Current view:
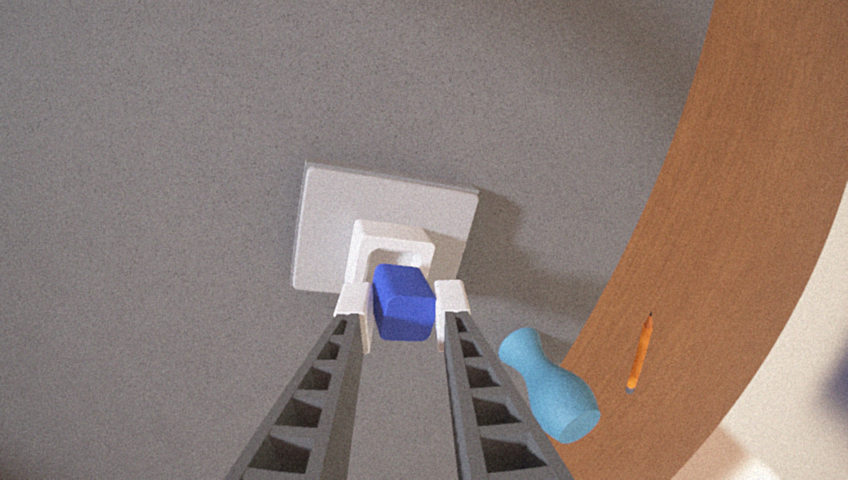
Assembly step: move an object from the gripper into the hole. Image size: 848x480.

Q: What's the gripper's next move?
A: It's lined up and straight, so slide it straight in.

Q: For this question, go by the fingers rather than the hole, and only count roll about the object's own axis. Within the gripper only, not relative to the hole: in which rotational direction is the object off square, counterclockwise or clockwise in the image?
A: Clockwise

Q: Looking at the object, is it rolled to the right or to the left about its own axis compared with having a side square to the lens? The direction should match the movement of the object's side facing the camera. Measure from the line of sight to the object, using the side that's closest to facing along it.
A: right

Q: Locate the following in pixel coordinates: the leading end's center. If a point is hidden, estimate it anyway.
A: [394, 285]

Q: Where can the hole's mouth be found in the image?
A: [391, 274]

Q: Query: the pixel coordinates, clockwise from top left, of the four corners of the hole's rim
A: [372, 250], [419, 255], [409, 296], [364, 293]

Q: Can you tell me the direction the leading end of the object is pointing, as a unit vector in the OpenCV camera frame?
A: [-0.27, -0.40, 0.88]

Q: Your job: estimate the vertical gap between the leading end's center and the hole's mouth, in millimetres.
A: 9 mm

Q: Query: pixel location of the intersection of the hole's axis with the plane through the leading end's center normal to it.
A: [395, 284]

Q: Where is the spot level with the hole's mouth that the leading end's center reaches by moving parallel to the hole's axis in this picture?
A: [390, 275]
